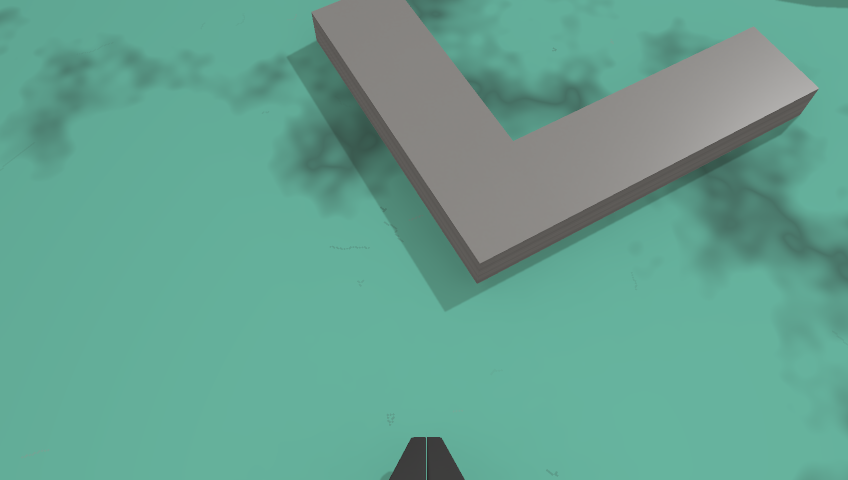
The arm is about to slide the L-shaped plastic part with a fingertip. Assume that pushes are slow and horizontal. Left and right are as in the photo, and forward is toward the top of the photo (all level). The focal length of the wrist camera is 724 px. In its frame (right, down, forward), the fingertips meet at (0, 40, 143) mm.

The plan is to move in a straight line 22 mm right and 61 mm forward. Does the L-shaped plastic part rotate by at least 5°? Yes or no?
No

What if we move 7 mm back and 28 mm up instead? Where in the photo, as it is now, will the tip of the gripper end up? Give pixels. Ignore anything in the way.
(426, 446)

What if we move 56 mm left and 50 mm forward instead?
(184, 224)
